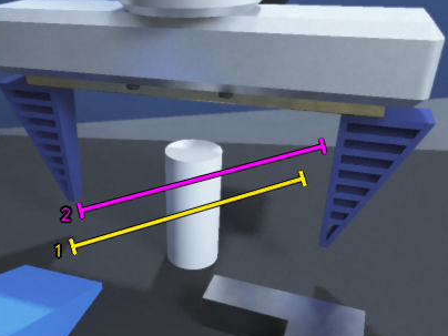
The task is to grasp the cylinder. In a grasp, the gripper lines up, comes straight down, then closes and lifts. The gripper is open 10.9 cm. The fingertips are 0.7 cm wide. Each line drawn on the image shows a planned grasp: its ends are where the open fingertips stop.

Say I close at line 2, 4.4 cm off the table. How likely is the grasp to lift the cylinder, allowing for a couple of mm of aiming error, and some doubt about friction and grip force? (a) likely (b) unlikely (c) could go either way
b
